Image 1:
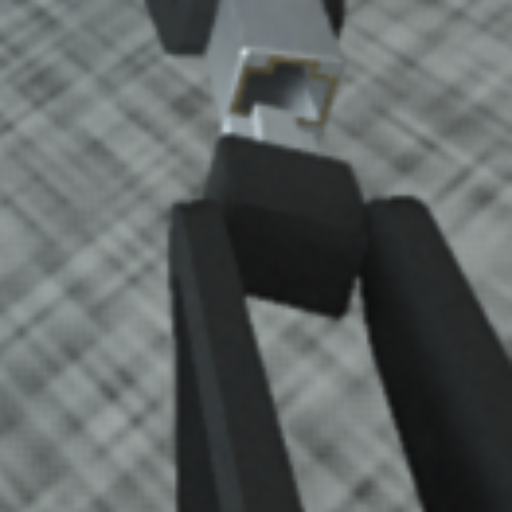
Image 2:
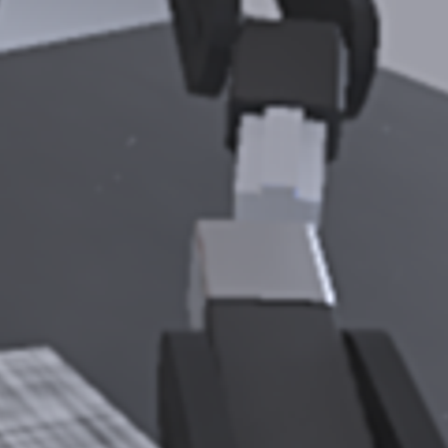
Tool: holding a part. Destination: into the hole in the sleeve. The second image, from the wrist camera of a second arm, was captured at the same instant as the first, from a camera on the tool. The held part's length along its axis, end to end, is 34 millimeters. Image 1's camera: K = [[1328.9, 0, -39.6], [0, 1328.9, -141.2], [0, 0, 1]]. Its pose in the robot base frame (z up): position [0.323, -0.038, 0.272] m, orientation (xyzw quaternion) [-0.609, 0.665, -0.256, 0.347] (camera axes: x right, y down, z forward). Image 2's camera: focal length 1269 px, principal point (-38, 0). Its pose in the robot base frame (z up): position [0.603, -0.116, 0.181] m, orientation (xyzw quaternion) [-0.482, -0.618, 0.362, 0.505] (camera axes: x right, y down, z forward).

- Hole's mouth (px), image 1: (283, 95)
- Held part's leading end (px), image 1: (263, 145)
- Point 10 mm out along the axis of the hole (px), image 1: (298, 141)
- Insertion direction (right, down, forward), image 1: [0.02, -0.46, 0.89]
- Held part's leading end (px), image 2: (276, 212)
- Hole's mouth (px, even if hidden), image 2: (248, 265)
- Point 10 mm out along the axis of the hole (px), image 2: (240, 221)
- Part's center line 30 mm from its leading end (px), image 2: (287, 63)
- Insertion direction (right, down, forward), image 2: [-0.08, 0.42, -0.90]
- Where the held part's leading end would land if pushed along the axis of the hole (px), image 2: (289, 265)
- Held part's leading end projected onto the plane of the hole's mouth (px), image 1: (248, 90)
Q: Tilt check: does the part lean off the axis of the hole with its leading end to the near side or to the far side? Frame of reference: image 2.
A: Far side
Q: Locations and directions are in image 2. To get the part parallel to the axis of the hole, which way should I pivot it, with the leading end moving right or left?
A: Right
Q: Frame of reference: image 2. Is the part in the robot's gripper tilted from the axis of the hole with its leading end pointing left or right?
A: Left
